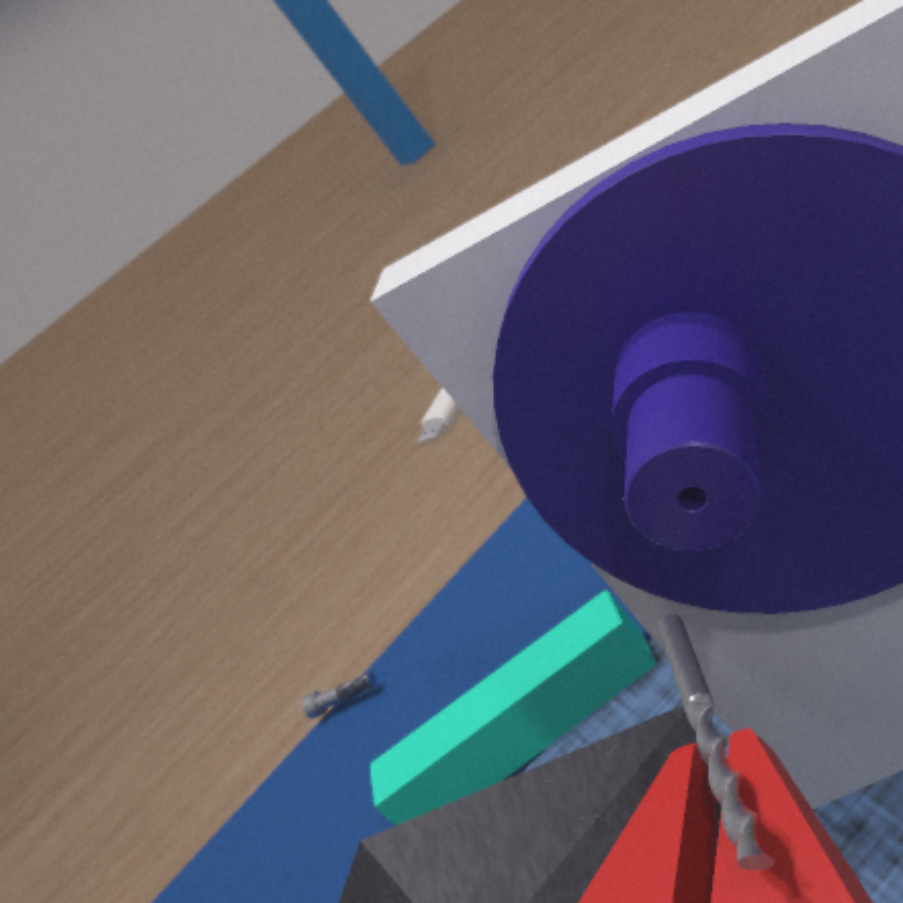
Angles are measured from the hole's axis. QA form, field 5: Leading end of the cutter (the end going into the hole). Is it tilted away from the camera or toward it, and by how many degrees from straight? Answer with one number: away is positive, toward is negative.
23°
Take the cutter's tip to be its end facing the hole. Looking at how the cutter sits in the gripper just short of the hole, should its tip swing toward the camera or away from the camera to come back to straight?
Its tip should swing 23° toward the camera.
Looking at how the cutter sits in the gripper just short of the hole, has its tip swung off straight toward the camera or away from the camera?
Its tip has swung 23° away from the camera.
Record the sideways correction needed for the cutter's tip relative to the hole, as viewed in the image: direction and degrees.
Right, 7°
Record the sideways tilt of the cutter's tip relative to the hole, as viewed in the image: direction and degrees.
Left, 7°
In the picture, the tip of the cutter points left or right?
left
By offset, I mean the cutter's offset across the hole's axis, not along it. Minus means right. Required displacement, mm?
-2.8 mm
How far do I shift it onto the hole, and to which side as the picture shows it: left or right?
2.8 mm to the right
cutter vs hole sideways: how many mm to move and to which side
2.8 mm, right
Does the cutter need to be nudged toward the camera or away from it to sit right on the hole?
Toward it
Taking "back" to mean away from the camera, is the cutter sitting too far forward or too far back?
too far back
